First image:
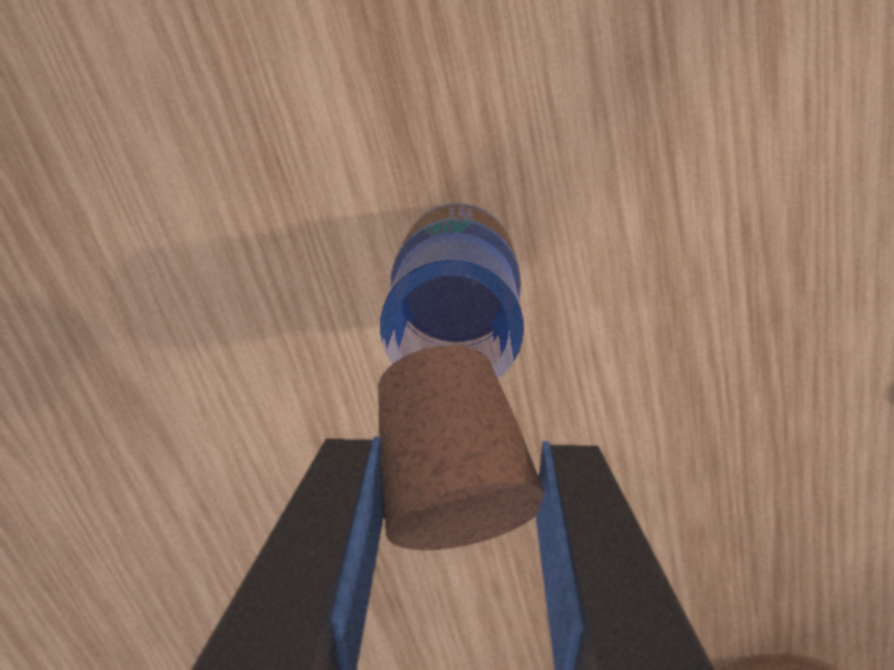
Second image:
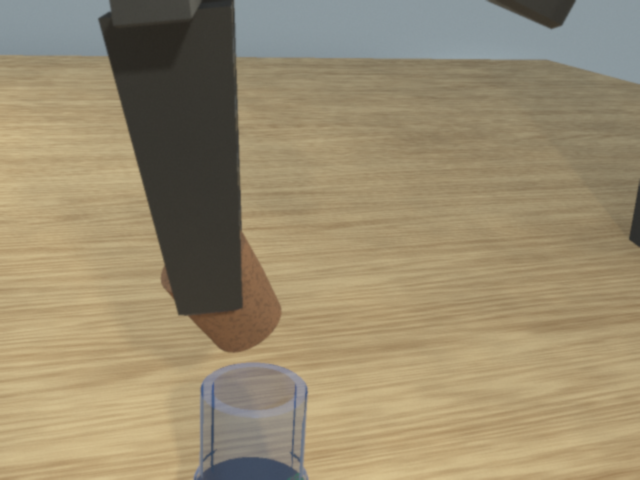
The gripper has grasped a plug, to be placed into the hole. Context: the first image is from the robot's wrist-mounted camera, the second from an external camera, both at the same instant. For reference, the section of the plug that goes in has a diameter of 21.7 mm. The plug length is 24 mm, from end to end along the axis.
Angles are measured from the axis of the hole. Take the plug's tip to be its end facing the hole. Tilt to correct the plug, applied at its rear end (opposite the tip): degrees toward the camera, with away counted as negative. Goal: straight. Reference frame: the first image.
28.7°
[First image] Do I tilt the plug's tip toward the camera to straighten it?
No.
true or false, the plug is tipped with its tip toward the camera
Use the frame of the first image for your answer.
true
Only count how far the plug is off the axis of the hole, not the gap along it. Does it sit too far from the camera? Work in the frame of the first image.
Yes.
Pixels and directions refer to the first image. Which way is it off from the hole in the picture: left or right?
Left
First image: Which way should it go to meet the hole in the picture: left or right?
Right
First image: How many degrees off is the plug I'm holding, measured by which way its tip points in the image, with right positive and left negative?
-16.4°
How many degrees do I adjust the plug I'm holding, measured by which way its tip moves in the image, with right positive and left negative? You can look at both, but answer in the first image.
16.4°
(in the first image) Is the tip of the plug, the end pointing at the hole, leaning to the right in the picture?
No
